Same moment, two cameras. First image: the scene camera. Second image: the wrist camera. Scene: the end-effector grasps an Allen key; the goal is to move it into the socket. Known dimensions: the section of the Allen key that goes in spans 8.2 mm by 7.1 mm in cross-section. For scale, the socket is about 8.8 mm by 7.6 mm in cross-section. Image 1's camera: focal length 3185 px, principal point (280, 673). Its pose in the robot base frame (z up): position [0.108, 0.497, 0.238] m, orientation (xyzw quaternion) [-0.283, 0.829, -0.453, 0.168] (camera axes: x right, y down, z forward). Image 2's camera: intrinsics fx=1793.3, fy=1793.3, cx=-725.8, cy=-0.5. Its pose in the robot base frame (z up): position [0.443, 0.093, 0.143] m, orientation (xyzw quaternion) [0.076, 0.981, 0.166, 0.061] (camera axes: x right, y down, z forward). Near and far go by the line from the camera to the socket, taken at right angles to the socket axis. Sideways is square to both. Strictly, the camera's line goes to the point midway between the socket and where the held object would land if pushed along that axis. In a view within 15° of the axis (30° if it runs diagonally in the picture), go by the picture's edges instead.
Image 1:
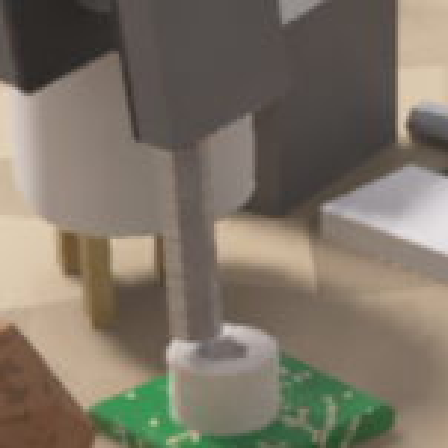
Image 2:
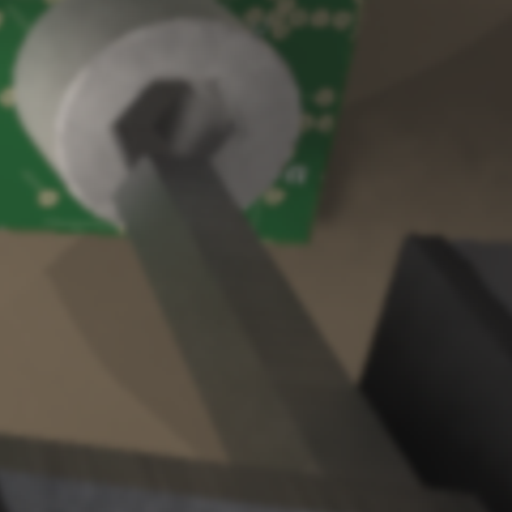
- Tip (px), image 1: (197, 338)
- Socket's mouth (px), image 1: (222, 347)
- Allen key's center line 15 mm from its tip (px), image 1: (189, 242)
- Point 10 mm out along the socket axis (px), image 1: (220, 289)
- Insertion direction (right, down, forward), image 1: [0.02, 0.85, 0.53]
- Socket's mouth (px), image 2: (178, 130)
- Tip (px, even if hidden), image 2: (169, 199)
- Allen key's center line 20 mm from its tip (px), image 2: (225, 301)
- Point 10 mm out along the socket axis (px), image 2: (233, 189)
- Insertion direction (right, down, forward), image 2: [0.09, -0.33, 0.94]
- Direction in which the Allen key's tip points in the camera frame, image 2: [0.29, -0.22, 0.93]
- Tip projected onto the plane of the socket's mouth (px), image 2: (155, 183)
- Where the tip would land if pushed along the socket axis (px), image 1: (198, 354)
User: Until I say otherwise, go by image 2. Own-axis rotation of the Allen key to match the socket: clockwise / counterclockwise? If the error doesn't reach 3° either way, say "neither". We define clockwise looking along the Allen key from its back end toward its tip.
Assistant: neither
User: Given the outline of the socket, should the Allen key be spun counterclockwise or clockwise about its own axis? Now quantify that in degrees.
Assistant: 1° clockwise
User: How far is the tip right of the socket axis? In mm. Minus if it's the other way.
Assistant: -4
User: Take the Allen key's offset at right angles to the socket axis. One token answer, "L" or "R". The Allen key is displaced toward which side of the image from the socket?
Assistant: L
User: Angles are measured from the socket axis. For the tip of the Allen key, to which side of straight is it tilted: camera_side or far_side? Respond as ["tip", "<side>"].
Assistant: ["tip", "far_side"]
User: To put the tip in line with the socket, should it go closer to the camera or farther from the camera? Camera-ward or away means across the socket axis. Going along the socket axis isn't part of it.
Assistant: Closer
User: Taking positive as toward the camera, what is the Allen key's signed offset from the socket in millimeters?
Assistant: -2 mm
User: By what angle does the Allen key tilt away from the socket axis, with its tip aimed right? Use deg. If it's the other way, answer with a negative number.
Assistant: 4
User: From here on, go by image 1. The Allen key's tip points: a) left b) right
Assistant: b
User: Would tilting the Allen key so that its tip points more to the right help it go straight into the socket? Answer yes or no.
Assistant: no
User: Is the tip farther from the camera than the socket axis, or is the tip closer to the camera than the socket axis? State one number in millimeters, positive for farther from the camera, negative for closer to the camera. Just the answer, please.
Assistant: -2
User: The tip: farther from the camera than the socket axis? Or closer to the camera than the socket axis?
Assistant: Closer
